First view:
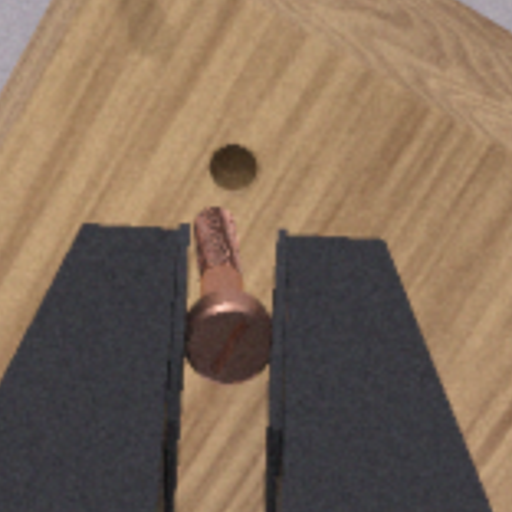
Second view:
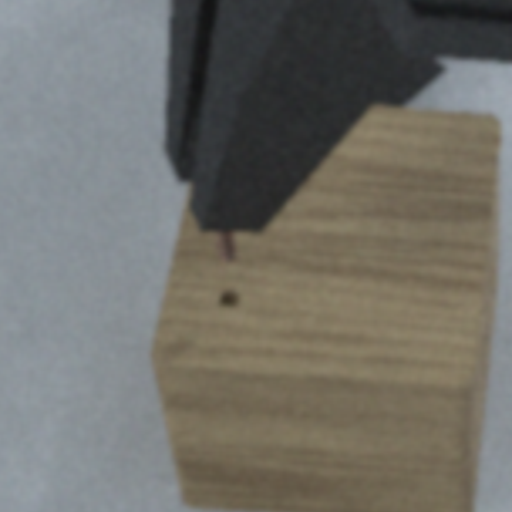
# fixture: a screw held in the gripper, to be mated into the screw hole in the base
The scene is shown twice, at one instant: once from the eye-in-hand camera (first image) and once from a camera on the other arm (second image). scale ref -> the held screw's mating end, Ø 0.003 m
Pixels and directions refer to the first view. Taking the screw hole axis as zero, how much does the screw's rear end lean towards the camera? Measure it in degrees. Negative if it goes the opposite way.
-3
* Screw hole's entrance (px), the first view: [233, 169]
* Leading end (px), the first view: [214, 225]
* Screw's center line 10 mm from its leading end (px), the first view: [221, 284]
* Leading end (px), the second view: [228, 257]
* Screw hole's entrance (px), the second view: [229, 297]
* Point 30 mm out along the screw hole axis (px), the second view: [209, 170]
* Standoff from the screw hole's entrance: 10.9 mm
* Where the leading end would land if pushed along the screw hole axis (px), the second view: [234, 301]
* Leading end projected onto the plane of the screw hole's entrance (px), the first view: [217, 175]
